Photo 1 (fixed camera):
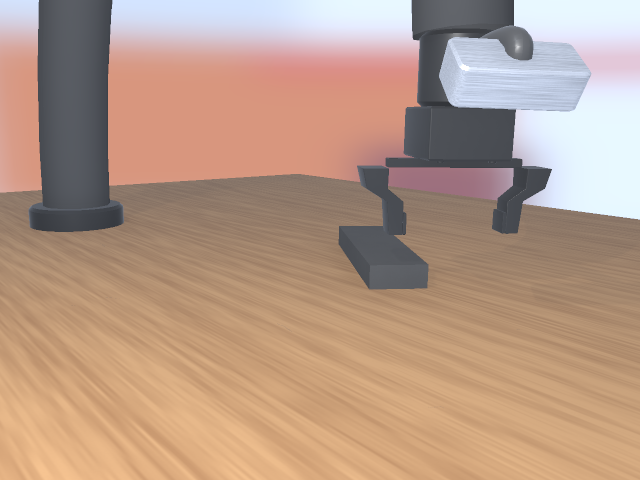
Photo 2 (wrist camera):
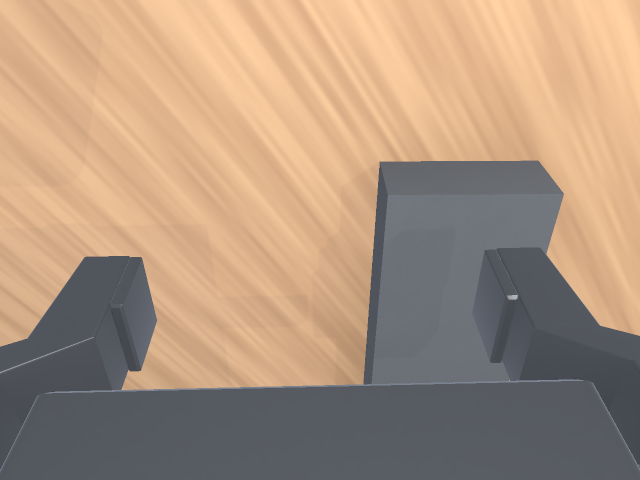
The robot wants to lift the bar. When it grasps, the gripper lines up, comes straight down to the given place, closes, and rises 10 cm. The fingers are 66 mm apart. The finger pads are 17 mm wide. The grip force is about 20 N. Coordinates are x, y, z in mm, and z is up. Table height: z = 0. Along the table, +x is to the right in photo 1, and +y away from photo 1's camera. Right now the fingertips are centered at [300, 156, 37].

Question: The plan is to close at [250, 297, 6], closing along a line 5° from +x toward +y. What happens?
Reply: The fingers miss it, and close on air.
